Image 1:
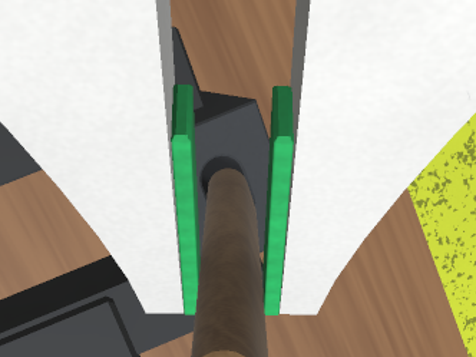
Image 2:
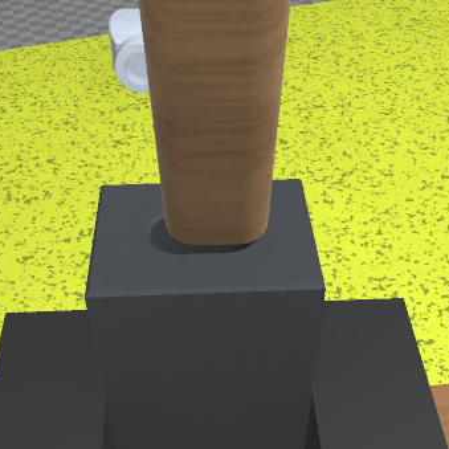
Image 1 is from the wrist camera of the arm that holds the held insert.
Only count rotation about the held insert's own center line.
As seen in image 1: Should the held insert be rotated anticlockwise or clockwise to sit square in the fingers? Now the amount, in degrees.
clockwise, 18°
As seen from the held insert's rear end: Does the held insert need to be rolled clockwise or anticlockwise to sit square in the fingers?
clockwise
